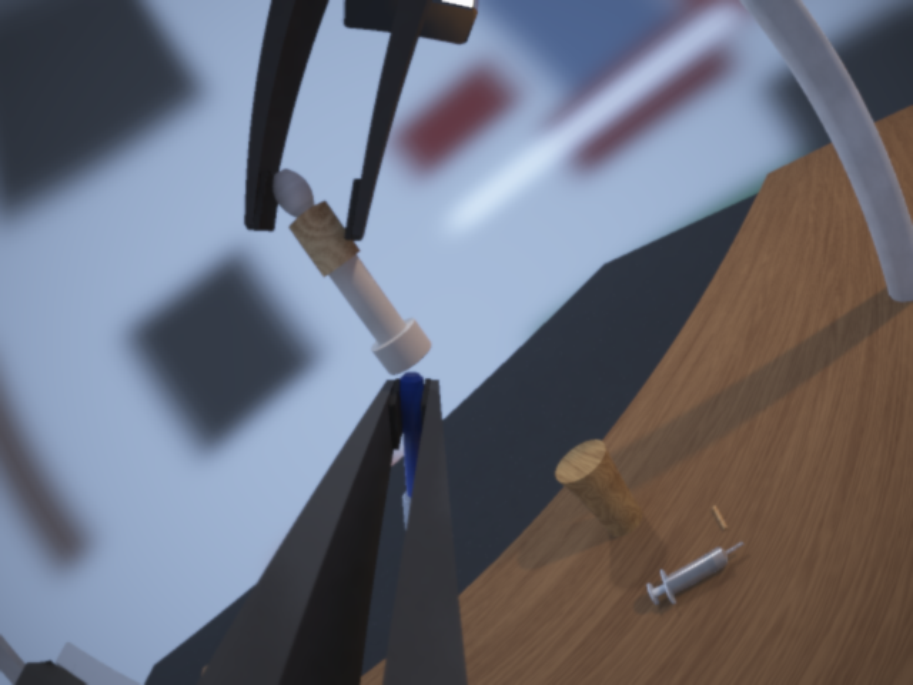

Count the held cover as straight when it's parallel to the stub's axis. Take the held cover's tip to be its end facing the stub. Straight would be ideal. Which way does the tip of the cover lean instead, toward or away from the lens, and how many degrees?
Away from the lens, 3°

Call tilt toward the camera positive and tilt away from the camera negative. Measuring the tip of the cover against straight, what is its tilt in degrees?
-3°

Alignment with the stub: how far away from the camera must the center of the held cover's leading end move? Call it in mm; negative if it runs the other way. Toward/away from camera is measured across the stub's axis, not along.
-1.5

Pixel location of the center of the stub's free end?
(411, 374)

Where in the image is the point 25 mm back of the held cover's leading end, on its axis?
(365, 296)

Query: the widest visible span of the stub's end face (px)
15 px

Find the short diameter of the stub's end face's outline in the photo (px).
5 px

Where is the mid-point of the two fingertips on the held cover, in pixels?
(306, 235)

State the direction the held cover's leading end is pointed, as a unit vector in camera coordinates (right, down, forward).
[0.53, 0.78, 0.33]

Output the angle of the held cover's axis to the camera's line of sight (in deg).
73 degrees

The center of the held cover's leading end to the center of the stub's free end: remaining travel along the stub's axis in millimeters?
4.9 mm
